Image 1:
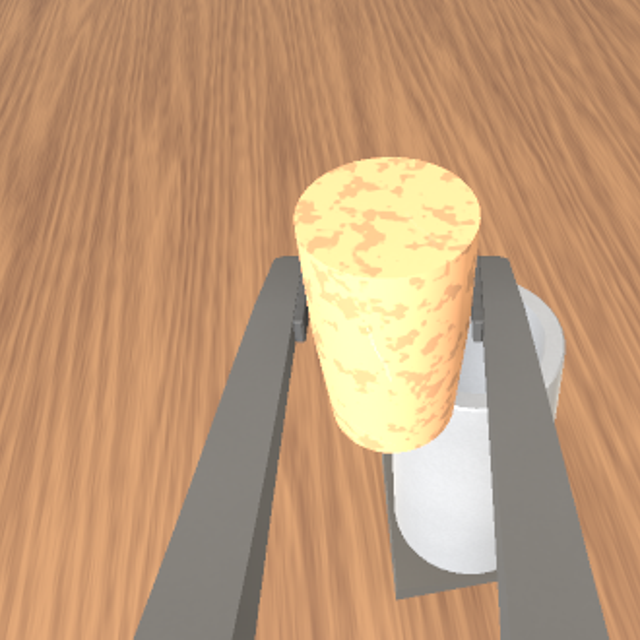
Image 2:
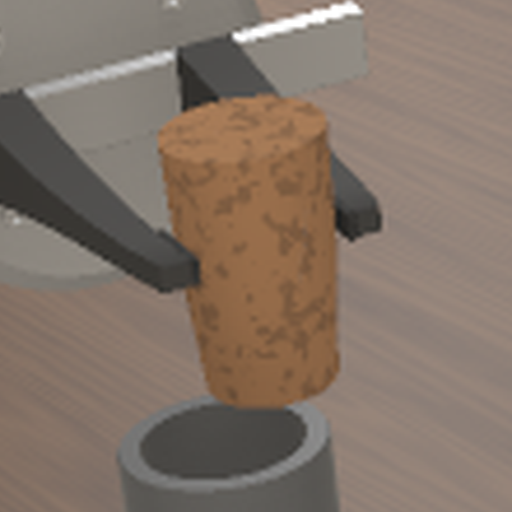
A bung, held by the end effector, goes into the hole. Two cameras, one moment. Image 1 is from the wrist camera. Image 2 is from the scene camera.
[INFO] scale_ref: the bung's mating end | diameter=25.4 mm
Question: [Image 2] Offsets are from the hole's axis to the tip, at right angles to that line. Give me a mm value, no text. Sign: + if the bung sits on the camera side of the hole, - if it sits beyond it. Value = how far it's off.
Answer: -19
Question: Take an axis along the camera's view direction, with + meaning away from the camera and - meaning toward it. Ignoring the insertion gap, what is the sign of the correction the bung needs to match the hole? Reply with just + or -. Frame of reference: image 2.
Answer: -
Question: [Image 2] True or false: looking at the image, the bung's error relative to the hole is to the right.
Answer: True
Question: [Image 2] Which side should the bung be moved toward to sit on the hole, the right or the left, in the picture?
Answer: left
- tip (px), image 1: (393, 400)
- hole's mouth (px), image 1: (476, 336)
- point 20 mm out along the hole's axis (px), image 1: (480, 260)
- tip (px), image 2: (272, 377)
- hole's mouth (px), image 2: (223, 439)
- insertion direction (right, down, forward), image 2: [0.11, 0.95, 0.28]
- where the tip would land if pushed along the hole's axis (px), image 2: (273, 378)
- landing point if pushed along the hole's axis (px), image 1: (393, 400)
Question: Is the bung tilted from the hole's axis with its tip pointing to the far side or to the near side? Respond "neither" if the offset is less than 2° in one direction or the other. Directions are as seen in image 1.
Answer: neither
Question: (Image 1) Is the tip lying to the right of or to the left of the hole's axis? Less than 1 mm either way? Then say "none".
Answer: left
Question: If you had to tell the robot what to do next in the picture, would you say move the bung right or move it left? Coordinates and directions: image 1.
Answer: I'd say move it right.
